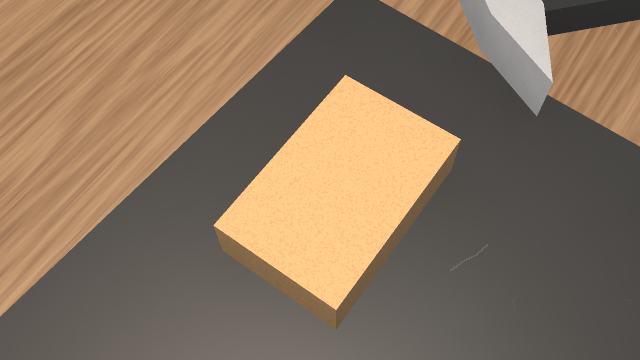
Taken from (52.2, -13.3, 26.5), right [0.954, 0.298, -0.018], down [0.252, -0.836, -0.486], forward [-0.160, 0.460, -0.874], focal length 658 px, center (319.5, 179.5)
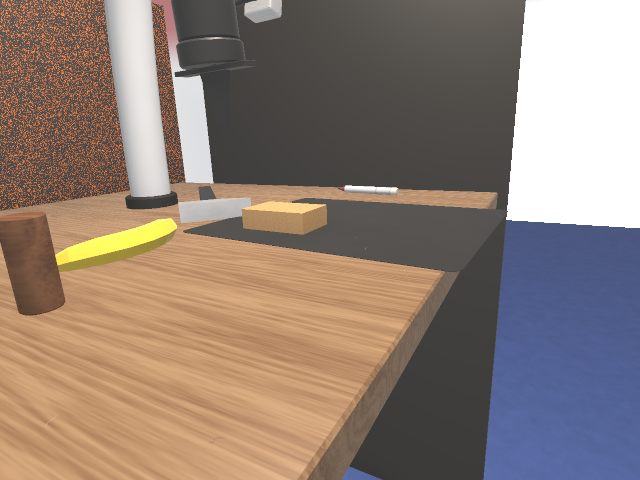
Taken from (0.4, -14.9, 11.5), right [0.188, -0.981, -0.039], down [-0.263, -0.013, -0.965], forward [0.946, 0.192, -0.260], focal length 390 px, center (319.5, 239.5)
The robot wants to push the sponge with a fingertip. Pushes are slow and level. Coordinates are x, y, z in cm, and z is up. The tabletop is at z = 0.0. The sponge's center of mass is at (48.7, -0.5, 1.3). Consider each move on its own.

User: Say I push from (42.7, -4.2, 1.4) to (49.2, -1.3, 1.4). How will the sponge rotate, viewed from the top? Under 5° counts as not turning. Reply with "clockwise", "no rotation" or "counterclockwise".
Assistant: counterclockwise

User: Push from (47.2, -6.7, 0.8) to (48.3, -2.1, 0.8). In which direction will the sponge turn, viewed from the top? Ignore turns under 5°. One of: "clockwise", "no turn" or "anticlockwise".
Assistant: no turn

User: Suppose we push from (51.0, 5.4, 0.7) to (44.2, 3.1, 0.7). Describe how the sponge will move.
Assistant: It slides, and turns counterclockwise by about 30° (seen from above).

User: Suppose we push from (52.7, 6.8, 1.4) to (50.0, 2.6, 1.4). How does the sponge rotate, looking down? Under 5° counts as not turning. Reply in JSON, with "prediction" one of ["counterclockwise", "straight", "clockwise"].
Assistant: {"prediction": "straight"}

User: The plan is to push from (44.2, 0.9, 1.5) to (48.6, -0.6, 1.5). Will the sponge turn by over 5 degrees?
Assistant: No

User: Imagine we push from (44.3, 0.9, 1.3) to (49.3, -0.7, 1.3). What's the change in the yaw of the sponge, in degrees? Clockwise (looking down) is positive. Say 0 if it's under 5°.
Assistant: 0

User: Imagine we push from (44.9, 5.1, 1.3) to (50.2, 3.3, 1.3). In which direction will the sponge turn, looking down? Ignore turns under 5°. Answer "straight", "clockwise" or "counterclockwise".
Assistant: clockwise

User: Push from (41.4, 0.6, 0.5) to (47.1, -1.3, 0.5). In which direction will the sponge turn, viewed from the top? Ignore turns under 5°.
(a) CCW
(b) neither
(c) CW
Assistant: a

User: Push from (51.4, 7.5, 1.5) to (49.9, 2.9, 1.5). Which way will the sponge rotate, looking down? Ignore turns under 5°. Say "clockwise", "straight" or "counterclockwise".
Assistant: straight

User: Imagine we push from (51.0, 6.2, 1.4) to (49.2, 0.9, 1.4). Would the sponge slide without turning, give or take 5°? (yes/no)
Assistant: yes
